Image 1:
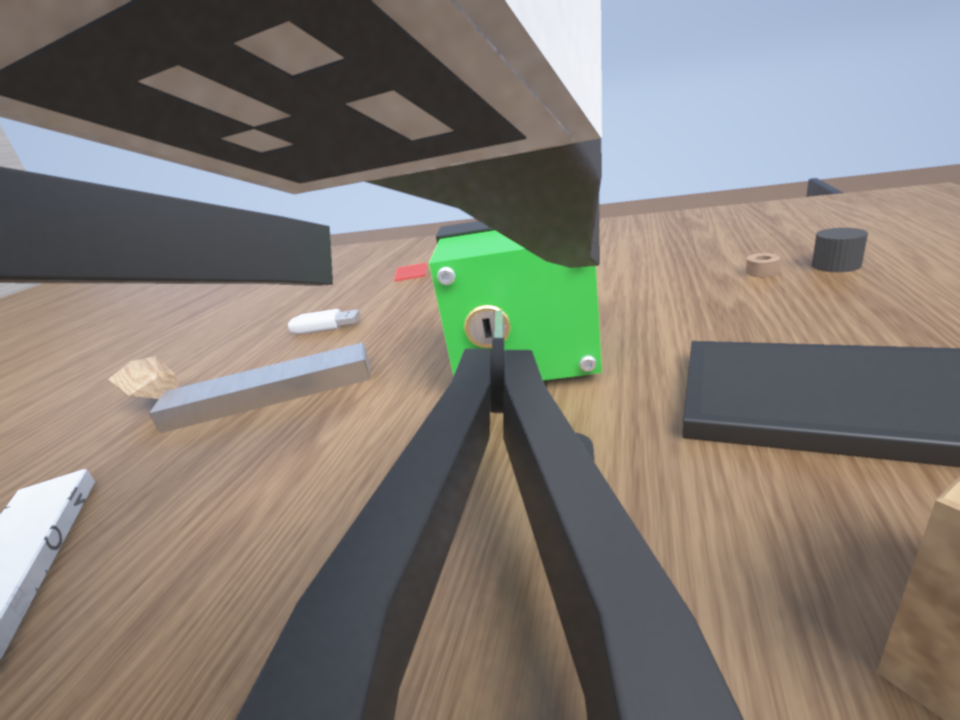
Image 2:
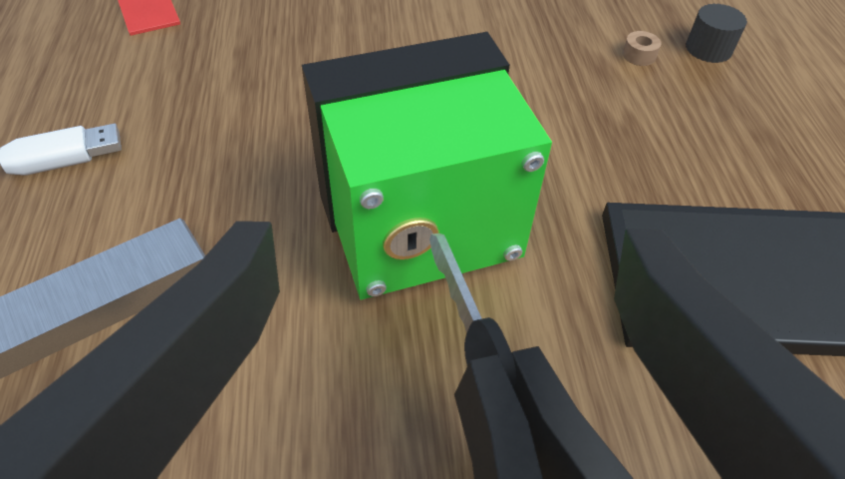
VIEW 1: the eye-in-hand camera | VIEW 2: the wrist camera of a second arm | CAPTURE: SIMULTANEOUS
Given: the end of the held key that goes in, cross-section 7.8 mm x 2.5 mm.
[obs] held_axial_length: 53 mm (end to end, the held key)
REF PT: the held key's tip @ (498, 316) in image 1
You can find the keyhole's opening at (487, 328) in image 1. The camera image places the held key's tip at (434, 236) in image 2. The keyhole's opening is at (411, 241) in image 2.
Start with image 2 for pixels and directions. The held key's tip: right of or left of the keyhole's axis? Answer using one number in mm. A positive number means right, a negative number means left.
7
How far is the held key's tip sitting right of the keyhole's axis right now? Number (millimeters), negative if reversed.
7
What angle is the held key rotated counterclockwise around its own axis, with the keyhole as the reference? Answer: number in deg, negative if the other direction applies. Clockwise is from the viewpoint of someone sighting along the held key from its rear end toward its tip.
-9
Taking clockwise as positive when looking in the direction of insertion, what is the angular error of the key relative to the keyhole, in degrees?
9°
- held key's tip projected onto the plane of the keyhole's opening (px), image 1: (498, 312)
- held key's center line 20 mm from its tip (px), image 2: (457, 290)
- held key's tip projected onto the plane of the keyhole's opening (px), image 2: (429, 225)
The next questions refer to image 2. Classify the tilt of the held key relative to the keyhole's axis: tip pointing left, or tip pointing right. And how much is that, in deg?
0°
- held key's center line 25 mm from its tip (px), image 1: (498, 347)
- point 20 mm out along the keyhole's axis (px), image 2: (433, 293)
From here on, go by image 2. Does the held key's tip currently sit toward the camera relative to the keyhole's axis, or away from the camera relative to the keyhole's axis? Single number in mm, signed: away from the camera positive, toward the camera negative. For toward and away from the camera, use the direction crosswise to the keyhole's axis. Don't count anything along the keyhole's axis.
-4
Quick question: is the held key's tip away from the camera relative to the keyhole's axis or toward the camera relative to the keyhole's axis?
toward
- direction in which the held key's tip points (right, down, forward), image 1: [0.04, -0.47, 0.88]
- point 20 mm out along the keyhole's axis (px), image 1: (485, 351)
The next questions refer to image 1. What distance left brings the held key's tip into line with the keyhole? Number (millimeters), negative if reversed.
4
